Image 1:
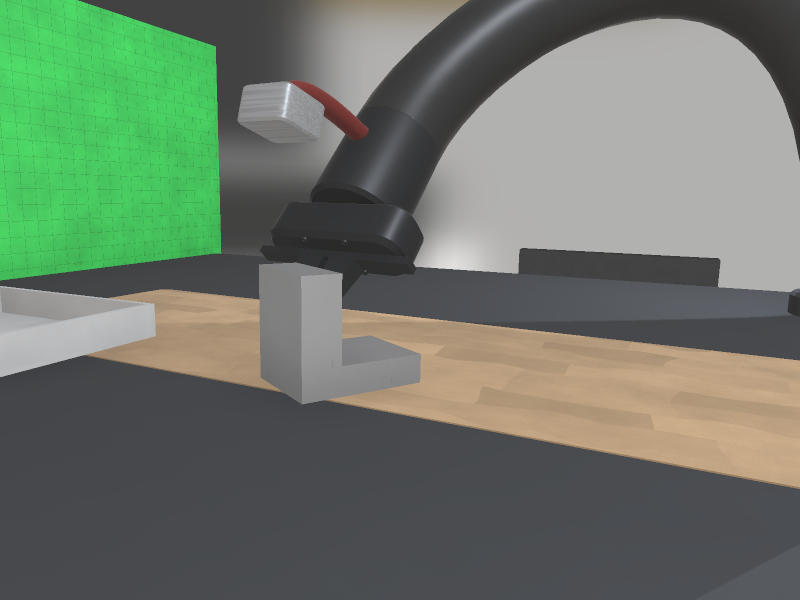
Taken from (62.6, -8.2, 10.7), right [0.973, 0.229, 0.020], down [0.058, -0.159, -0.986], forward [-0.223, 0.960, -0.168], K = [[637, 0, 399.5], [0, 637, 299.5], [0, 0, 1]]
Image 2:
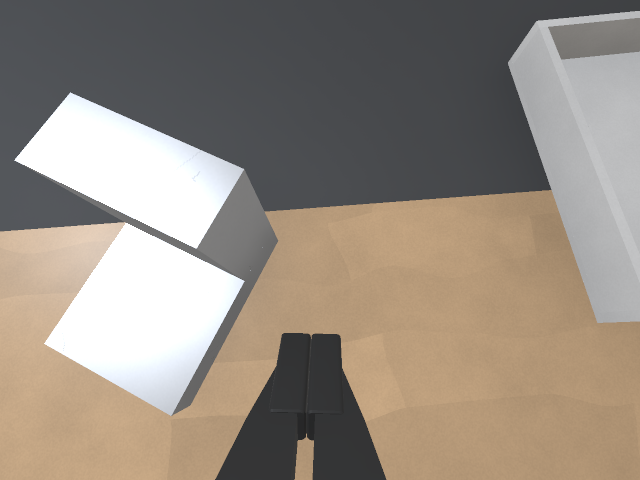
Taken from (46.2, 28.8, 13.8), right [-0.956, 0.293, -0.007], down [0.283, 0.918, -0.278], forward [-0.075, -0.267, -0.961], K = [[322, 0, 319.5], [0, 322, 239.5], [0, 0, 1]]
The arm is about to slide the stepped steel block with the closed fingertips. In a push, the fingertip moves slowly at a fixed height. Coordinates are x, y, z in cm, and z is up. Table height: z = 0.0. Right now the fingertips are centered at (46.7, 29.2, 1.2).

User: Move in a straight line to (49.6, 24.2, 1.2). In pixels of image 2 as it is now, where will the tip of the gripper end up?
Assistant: (206, 246)

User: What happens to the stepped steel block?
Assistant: It slides, and turns counterclockwise by about 15° (seen from above).
